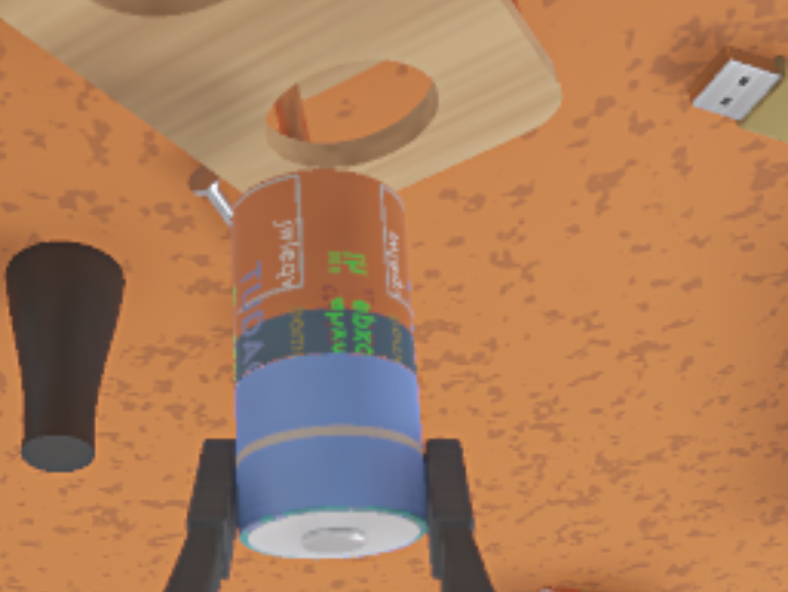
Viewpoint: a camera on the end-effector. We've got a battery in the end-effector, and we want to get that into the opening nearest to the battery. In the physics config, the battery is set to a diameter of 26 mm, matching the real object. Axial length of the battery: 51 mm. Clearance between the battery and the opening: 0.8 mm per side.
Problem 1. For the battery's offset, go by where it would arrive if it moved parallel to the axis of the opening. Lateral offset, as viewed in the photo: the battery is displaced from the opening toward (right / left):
Left
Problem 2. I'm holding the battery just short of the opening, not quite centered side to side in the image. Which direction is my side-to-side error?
Leftward.
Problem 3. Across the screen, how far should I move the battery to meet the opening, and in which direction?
8.4 mm to the right
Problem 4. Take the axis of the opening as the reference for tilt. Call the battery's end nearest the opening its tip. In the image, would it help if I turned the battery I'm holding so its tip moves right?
No
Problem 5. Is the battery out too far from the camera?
No
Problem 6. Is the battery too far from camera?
No
